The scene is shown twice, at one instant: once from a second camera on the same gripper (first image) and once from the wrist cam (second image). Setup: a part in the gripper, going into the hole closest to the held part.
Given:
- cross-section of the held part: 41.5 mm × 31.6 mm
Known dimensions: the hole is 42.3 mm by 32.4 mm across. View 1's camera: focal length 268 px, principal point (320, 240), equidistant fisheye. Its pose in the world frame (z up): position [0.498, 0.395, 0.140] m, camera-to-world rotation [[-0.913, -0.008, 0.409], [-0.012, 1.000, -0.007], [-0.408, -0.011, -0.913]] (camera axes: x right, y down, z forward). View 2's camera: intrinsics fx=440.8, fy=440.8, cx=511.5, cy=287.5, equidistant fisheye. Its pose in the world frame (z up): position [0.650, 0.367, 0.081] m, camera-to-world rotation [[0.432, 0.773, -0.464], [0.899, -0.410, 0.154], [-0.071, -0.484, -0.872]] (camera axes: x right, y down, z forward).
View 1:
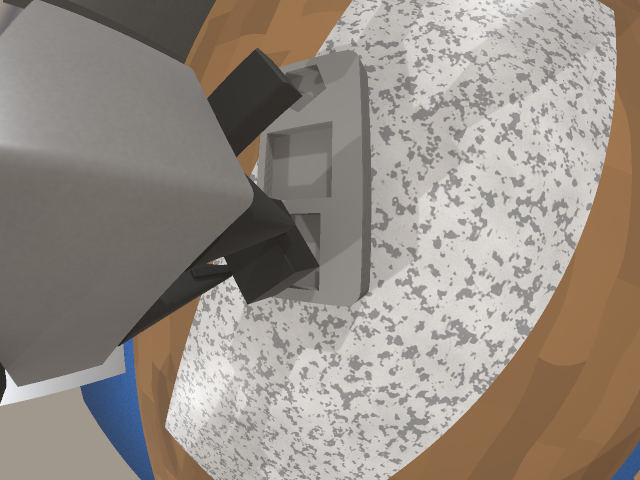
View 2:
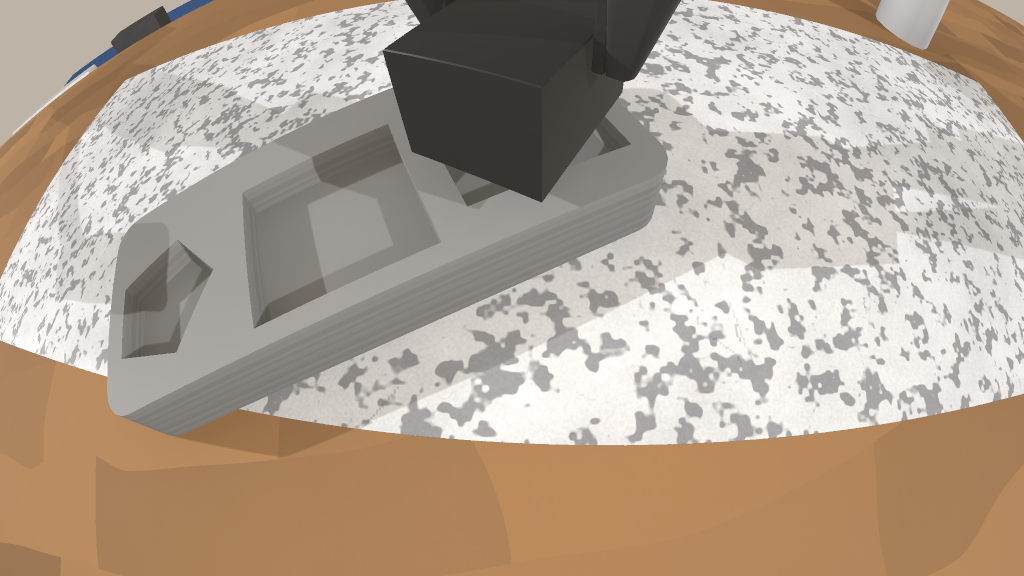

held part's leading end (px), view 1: (278, 248)
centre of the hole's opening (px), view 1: (293, 251)
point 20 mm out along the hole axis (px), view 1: (273, 252)
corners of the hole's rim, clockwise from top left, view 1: (270, 214), (320, 212), (319, 291), (269, 285)
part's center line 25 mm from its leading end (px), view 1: (250, 250)
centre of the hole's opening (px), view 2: (522, 131)
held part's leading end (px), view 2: (523, 117)
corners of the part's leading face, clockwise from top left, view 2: (412, 152), (510, 60), (622, 93), (541, 203)
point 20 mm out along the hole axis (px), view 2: (517, 63)
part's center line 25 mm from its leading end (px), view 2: (519, 19)
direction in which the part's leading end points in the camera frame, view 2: [0.05, 0.49, 0.87]
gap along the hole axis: 8.1 mm
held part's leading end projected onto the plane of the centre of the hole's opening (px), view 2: (525, 144)
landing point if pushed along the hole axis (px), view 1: (286, 248)
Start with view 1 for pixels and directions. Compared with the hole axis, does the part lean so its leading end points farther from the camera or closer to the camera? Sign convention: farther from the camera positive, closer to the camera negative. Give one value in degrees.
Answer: 0
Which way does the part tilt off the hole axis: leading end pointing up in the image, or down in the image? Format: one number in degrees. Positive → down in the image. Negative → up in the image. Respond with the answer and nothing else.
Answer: -1
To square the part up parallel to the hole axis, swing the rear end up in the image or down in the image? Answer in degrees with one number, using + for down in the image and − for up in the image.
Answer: -1
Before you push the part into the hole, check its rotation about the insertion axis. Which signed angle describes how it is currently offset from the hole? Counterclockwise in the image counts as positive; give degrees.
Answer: +34°
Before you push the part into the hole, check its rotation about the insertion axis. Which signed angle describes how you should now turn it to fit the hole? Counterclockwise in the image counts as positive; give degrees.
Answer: -34°
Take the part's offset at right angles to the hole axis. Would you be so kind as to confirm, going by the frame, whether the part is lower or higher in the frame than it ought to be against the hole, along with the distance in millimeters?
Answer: Higher, 1.9 mm
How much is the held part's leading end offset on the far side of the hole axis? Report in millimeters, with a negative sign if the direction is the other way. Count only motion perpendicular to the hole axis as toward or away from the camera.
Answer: +4.5
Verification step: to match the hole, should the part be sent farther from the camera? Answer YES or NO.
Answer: NO
